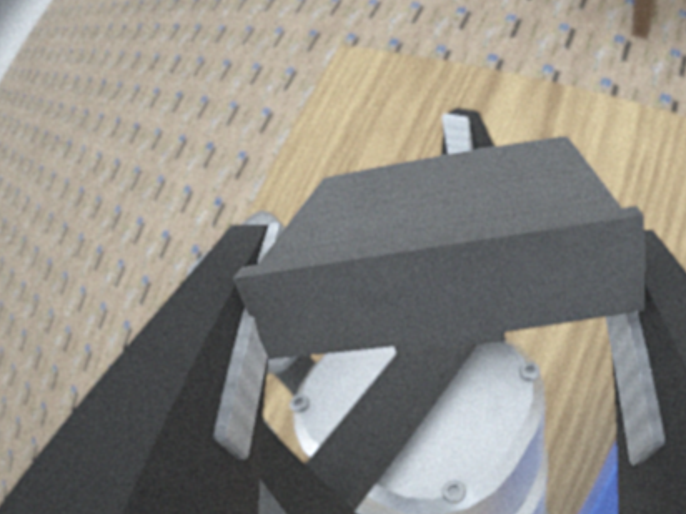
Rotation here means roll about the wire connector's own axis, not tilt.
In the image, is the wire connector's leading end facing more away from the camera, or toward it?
away
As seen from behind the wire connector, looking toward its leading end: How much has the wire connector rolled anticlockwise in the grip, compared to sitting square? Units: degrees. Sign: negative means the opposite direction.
12
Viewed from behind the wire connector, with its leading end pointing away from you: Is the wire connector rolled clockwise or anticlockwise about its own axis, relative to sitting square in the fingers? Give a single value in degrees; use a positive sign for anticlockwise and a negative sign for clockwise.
12
